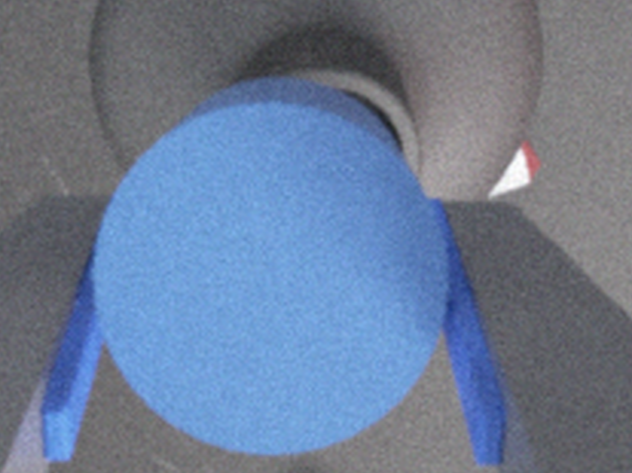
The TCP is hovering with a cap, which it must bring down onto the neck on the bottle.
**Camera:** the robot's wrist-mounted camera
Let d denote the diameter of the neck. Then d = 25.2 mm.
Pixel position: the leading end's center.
x=280, y=210
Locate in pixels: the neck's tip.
x=324, y=162
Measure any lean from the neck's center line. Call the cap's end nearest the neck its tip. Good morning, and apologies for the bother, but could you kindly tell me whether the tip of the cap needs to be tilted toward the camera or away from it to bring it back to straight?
Toward
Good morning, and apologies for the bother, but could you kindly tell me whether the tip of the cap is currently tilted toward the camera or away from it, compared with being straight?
Away
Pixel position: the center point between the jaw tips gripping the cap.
x=276, y=214
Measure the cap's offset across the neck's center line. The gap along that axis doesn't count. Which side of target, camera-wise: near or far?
Near.
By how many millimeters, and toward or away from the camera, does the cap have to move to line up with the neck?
1.2 mm away from the camera.
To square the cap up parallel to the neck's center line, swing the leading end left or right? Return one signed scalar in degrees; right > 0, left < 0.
-1
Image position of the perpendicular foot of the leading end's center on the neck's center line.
x=328, y=218
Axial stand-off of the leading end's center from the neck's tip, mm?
15.5 mm
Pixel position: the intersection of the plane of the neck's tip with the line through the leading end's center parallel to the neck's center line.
x=280, y=155
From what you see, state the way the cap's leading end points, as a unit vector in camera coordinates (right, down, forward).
[0.03, -0.03, 1.00]
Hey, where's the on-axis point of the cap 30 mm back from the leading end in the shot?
x=270, y=279
